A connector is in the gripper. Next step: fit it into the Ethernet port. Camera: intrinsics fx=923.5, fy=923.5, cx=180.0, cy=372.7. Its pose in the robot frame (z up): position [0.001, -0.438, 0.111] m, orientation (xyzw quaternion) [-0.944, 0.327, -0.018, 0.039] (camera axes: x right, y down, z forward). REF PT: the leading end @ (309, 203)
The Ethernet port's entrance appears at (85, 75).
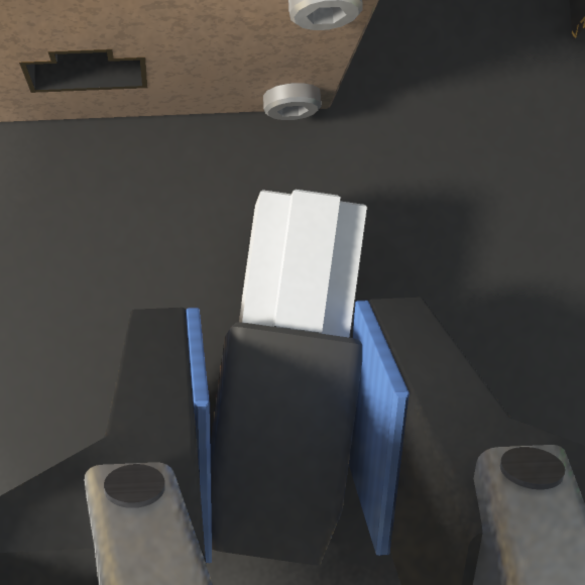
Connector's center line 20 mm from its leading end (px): (285, 380)
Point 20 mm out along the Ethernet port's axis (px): (92, 257)
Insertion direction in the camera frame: [-0.04, -1.00, 0.08]
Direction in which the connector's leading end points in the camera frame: [0.14, -0.99, 0.05]
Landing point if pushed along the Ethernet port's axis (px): (302, 82)
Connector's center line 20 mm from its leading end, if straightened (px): (319, 382)

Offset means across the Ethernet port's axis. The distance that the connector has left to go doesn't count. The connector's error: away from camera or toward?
Away from the camera.

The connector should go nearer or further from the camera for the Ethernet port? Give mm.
Nearer, 5 mm.

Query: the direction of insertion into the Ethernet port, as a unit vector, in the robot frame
[0.58, 0.81, 0.00]

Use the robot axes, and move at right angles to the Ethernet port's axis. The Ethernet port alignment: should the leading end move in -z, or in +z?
+z

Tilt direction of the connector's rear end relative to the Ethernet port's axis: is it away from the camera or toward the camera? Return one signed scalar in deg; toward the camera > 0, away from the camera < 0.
-2

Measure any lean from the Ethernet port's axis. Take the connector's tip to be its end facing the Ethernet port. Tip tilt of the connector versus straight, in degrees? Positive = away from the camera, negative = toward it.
-2°

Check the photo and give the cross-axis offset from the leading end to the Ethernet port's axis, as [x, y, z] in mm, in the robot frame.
[-19.6, 14.0, 4.3]

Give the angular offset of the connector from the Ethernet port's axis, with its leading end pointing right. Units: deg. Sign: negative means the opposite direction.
+11

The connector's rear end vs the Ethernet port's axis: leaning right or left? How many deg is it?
11° left

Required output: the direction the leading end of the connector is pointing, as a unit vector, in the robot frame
[0.72, 0.69, 0.03]
